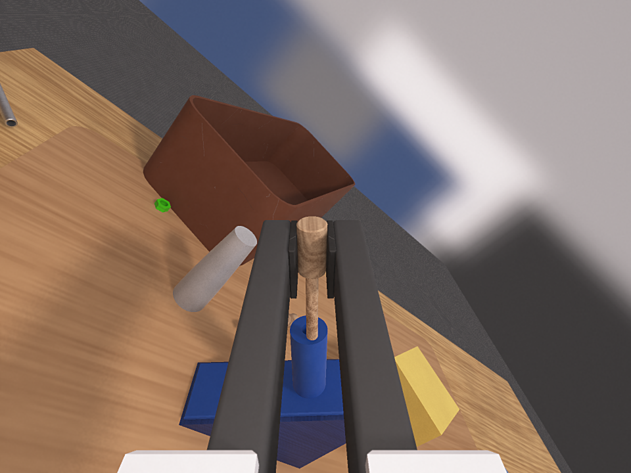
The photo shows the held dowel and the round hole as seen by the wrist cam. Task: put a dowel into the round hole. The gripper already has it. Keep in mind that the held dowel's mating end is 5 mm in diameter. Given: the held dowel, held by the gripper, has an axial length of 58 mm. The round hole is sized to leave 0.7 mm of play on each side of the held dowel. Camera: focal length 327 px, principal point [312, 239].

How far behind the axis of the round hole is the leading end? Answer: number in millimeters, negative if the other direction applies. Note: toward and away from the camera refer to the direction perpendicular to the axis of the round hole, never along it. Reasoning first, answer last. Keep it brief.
Leading end at [312, 335], round hole at [308, 329]
Gap along the axis ≈ 1.3 mm
Pushed straight in, it lands at [312, 337]
Its miss has a component of 8.5 px toward the viewer
Scale that way ≈ 1.75 px/mm
Offset = 8.5 / 1.75 = 4.9 mm
Answer: -4.9

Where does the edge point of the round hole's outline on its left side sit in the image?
[301, 329]

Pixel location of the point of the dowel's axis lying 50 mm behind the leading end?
[312, 242]

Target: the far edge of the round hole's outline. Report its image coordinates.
[308, 323]

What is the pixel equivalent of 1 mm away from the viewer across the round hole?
1.7

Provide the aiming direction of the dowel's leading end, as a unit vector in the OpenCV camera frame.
[0.00, 0.83, 0.55]

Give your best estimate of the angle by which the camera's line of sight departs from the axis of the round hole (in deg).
41 degrees

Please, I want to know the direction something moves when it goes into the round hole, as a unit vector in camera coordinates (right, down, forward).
[0.00, 0.83, 0.55]

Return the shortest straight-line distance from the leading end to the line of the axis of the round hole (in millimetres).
5.1 mm
